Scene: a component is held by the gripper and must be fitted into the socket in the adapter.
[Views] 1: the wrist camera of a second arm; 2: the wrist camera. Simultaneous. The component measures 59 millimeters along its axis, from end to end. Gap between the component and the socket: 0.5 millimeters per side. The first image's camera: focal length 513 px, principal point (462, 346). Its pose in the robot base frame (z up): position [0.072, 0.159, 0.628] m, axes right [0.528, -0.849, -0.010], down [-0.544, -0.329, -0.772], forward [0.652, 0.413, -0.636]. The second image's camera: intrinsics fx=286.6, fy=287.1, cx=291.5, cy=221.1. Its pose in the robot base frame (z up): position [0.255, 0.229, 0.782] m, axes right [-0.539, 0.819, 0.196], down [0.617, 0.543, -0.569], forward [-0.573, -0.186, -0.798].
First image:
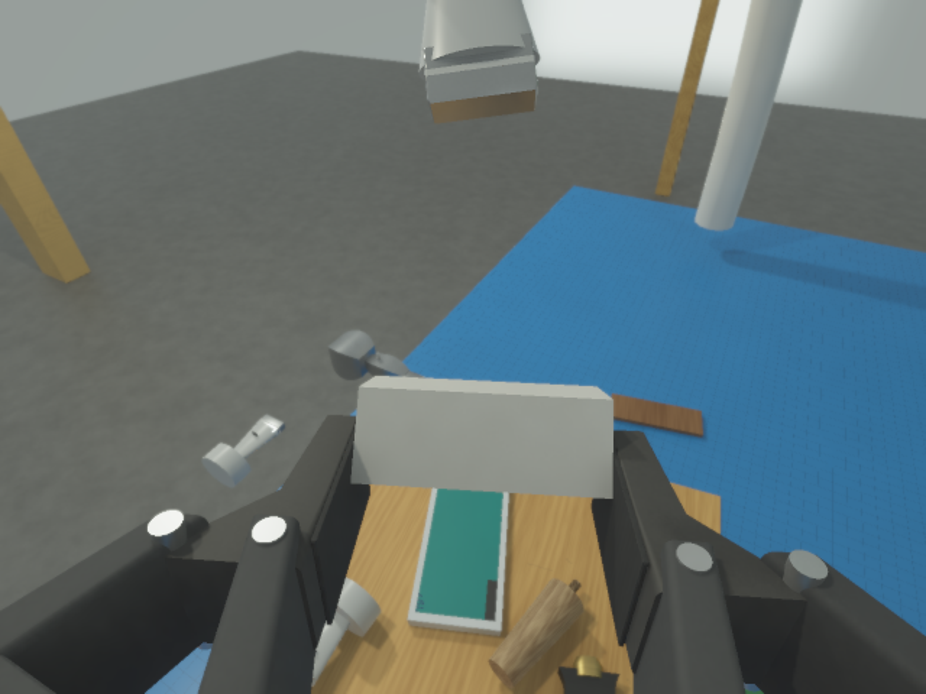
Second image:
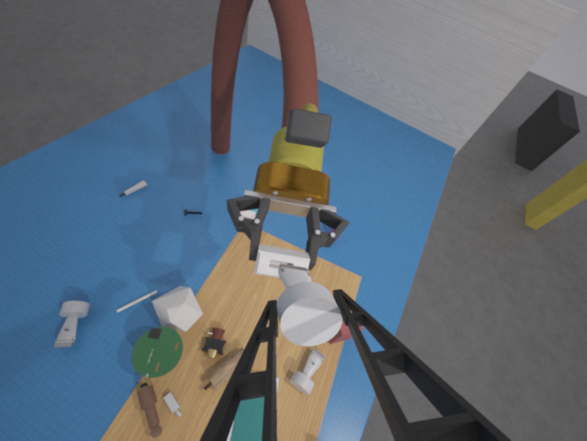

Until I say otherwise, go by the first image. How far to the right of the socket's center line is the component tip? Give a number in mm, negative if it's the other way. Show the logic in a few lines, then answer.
Tip at (483, 107), socket at (491, 384)
Gap along the axis ≈ 49.6 mm
Pushed straight in, it lands at (469, 374)
Its miss has a component of 21.9 px to the left
Scale that way ≈ 5.37 px/mm
Offset = 21.9 / 5.37 = 4.1 mm
Final answer: -4.1
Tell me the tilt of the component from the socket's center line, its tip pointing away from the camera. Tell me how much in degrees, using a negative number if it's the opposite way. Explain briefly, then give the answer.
Tip at (483, 107)
20 mm back along its center line: (474, 17)
If it were straight, that would be at (488, 11)
The difference has a component of 5.4 px further from the camera
At about 4.15 px/mm, that's 5.4 / 4.15 = 1.3 mm
Its rear end leans asin(1.3 / 20) = 4° that way, so its tip points nearer to the camera
Final answer: -4
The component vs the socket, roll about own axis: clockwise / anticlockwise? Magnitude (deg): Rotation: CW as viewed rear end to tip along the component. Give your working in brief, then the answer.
Across its tip, its midline runs from (432, 114) to (534, 100)
Matched to the socket, that would run from (432, 112) to (534, 102)
So it's rolled about 3° clockwise
Final answer: clockwise, 3°
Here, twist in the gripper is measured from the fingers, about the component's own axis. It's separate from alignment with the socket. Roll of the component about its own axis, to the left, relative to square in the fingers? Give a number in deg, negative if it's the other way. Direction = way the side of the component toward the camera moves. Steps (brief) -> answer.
Across its tip, its midline runs from (432, 114) to (534, 100)
Square in the fingers, that would run from (433, 99) to (530, 114)
So it's rolled about 23° to the left
Final answer: 23
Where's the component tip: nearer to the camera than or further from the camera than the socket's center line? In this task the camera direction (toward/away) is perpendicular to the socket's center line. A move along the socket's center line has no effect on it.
nearer
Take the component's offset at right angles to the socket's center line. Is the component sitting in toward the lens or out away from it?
in
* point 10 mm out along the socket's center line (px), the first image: (493, 336)
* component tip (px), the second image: (292, 269)
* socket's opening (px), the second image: (280, 265)
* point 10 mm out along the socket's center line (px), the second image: (281, 270)
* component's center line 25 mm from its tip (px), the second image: (299, 287)
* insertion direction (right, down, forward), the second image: [-0.05, -0.22, 0.97]
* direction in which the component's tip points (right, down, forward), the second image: [-0.17, -0.31, 0.94]
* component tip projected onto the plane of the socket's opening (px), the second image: (289, 247)
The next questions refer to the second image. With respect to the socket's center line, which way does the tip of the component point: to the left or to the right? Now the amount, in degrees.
left, 6°
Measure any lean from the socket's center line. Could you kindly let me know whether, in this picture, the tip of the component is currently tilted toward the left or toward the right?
The tip is tilted toward the left.
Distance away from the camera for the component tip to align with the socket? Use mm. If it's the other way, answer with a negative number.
16.3
